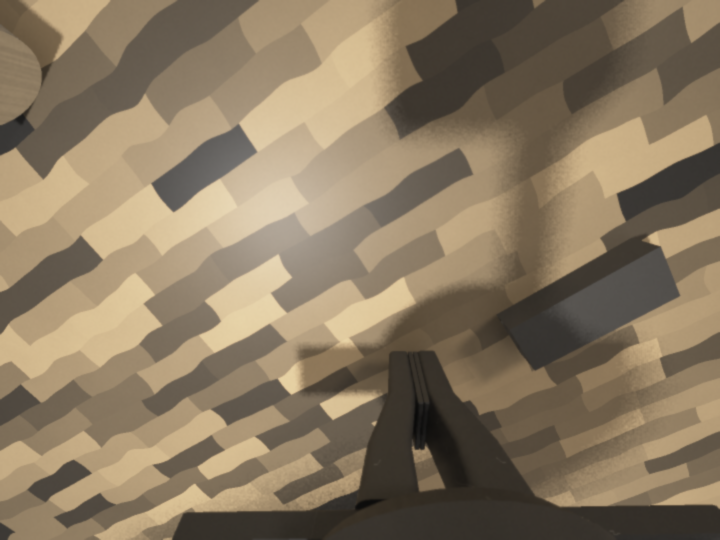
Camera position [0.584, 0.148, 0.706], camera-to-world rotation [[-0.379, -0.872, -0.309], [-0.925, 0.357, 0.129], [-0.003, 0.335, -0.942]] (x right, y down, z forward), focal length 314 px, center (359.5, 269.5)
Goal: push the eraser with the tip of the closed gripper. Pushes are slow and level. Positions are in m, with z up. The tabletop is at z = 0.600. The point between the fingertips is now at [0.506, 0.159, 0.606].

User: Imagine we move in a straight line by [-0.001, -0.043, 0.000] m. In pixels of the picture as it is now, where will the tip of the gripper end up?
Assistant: [525, 337]

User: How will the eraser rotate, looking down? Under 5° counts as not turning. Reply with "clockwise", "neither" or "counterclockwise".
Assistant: neither
